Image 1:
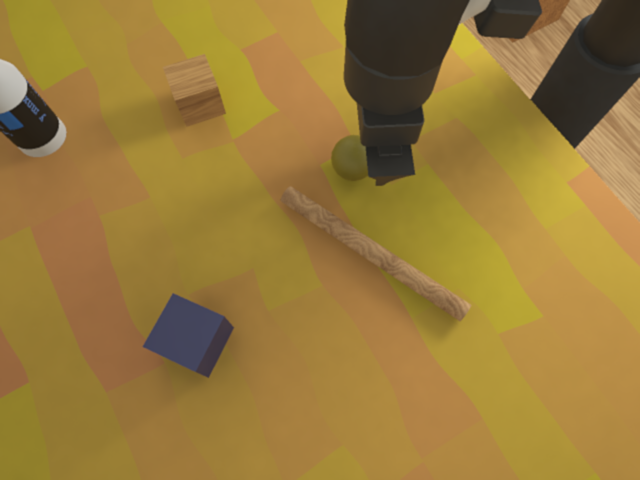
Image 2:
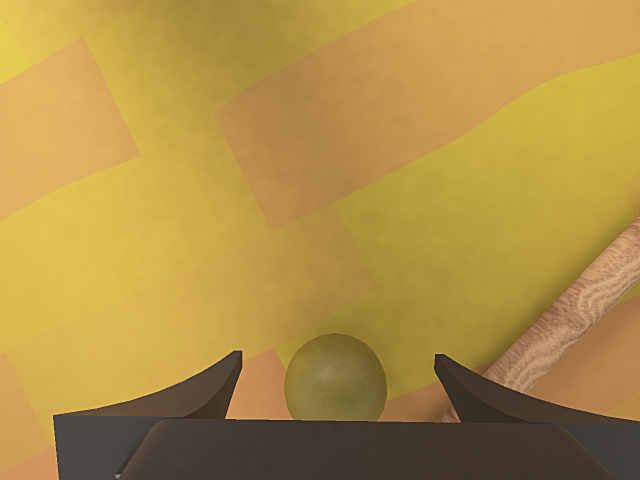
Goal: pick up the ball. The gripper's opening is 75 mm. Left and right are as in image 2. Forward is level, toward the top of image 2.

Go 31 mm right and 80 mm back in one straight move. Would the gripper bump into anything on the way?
No
